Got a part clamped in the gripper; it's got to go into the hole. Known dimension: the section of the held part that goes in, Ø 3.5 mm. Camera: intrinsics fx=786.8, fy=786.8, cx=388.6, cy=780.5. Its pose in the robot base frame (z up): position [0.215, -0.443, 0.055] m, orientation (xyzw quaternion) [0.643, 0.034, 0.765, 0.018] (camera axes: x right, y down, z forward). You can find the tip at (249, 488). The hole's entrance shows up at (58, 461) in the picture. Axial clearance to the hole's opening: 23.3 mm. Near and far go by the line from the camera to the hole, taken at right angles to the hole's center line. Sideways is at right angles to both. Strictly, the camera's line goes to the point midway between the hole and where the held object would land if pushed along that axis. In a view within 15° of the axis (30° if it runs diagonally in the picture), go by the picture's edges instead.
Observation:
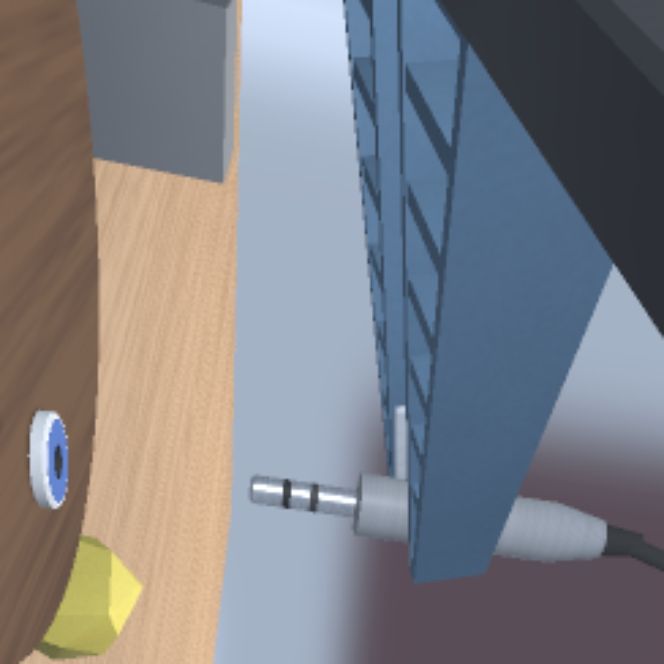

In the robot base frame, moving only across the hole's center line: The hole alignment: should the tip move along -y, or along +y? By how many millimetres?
0.0 mm
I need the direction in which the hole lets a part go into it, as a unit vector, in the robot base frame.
[0.00, 0.00, -1.00]
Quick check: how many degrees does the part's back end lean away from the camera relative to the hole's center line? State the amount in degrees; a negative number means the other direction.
0
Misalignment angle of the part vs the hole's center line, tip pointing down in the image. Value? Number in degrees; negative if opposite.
0
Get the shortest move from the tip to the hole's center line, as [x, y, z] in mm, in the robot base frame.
[-0.2, 0.0, 0.0]
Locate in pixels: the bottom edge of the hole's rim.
(58, 478)
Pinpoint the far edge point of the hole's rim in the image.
(62, 462)
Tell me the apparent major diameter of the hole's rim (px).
34
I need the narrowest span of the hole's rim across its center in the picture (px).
8
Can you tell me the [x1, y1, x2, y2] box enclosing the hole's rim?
[53, 444, 62, 478]
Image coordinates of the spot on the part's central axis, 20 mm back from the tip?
(402, 510)
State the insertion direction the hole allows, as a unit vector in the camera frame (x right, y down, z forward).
[-0.98, -0.08, -0.17]
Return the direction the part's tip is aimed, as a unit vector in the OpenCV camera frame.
[-0.98, -0.08, -0.18]
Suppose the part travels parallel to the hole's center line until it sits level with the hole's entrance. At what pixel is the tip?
(58, 462)
